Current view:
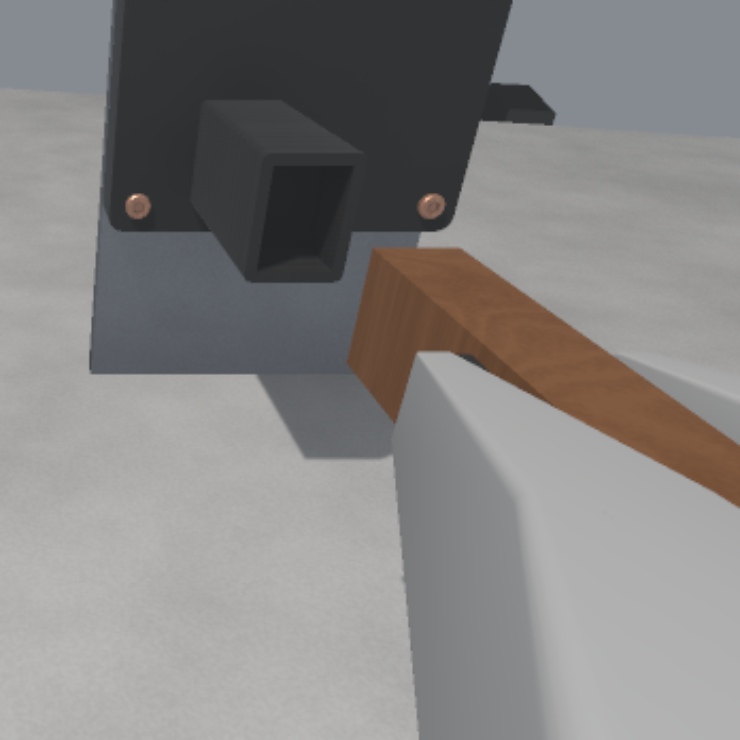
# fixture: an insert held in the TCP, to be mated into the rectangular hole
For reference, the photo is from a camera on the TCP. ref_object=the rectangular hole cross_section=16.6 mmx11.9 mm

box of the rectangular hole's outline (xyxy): [256, 165, 354, 271]
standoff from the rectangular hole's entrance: 34.9 mm
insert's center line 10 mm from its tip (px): (440, 344)
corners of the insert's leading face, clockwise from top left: (372, 247), (460, 248), (428, 363), (346, 363)
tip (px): (401, 307)
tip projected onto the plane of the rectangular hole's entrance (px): (304, 215)
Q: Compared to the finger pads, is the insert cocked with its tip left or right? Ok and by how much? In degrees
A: 0°
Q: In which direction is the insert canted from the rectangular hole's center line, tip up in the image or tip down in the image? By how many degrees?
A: 0°
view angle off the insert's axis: 34°
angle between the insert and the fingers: 2°
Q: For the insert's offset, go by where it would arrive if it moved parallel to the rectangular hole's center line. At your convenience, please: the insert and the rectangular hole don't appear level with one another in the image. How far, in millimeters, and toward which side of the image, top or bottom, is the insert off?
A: Toward the top, 0.7 mm
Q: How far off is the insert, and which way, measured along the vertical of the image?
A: 0.7 mm toward the top
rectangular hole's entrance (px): (303, 220)
